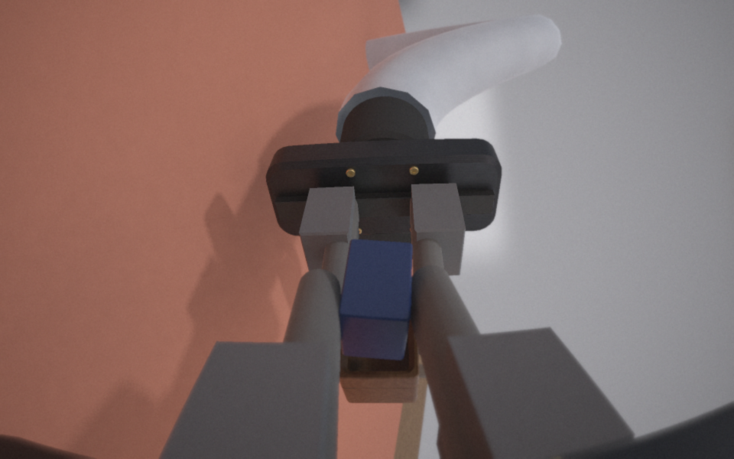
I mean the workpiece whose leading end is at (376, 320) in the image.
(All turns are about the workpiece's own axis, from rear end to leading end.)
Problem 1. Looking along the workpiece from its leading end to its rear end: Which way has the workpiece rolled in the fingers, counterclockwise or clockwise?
Counterclockwise
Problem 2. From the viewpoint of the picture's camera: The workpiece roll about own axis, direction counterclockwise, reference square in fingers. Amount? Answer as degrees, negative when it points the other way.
-8
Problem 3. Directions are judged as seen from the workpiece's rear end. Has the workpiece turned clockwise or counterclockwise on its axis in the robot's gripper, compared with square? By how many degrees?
8 deg clockwise
